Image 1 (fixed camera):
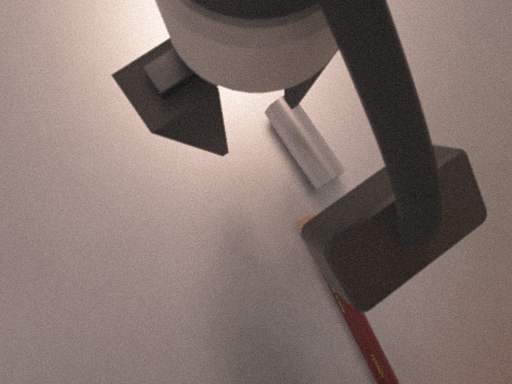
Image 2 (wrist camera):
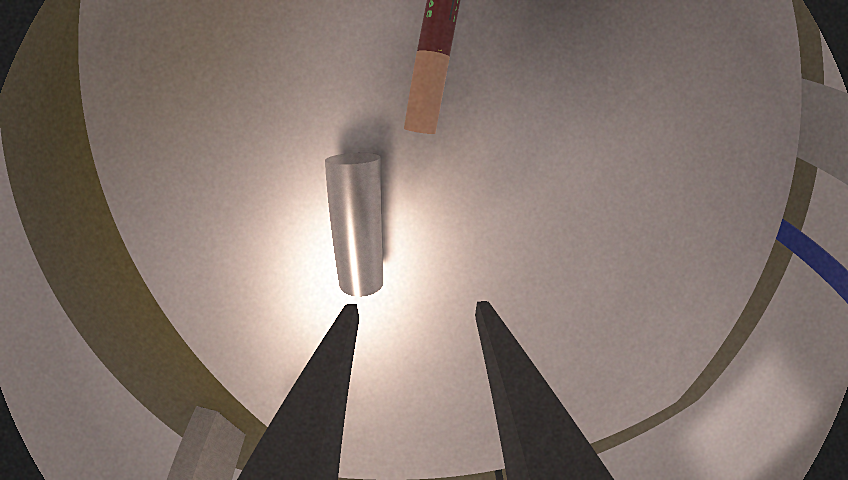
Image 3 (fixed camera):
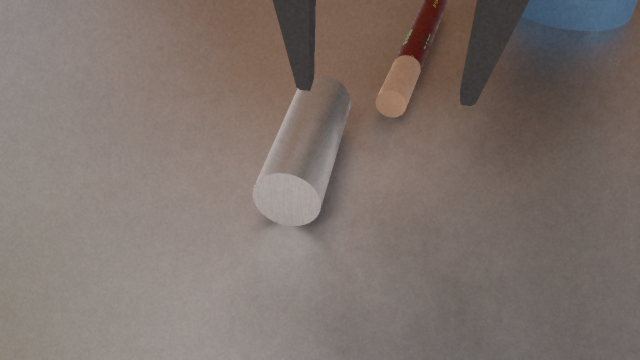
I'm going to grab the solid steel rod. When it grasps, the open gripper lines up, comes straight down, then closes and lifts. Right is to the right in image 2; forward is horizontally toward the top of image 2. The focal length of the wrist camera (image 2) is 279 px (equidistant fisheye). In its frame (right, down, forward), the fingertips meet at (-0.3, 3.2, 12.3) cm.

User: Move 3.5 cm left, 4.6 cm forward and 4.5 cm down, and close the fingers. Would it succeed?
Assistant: Yes.

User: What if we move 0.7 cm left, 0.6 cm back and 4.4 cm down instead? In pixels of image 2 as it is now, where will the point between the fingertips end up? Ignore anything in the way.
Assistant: (405, 267)

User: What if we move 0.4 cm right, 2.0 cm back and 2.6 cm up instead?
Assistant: (428, 383)

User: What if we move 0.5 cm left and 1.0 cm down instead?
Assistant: (407, 296)

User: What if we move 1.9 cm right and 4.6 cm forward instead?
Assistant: (468, 216)

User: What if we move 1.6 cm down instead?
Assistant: (416, 288)

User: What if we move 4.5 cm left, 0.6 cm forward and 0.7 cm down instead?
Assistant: (321, 289)

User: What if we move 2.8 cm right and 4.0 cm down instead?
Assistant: (465, 260)
